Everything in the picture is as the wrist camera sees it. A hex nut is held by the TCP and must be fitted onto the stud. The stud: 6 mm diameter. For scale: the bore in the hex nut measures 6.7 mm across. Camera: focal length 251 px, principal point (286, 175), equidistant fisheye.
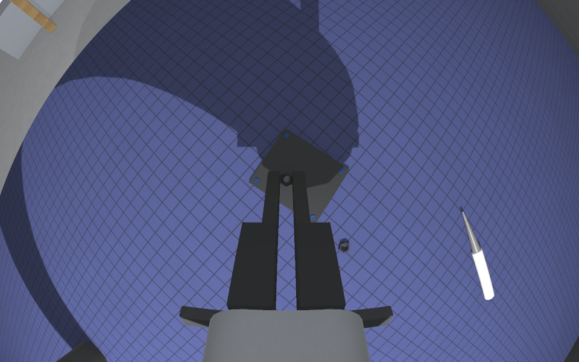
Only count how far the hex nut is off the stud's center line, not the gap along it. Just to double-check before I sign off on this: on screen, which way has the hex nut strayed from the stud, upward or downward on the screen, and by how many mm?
Downward, 3.1 mm

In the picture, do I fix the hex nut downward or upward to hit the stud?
Fix it upward in the picture.
